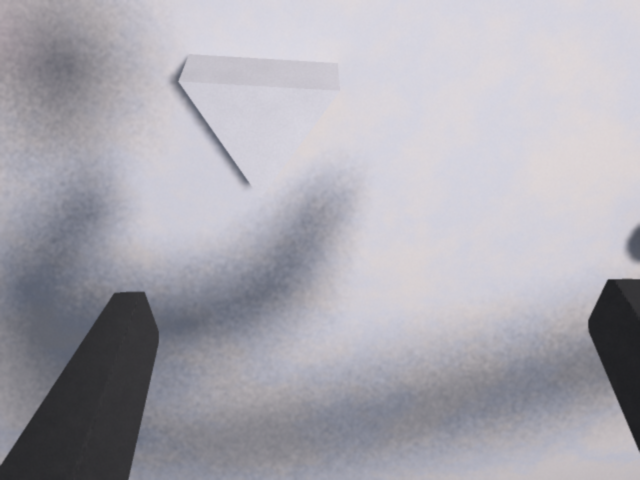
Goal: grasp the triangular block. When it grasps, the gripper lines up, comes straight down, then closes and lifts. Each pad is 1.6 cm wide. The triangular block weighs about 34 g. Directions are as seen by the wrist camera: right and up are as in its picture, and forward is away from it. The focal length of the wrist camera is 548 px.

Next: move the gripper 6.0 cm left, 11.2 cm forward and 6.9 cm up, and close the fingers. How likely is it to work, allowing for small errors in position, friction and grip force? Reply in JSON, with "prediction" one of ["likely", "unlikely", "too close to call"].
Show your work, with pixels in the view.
Open fingertips: [91, 110] and [314, 103]
Their height above the table: 0.8 cm
Way in: a finger hits the triangular block at [324, 108].
Answer: {"prediction": "unlikely"}
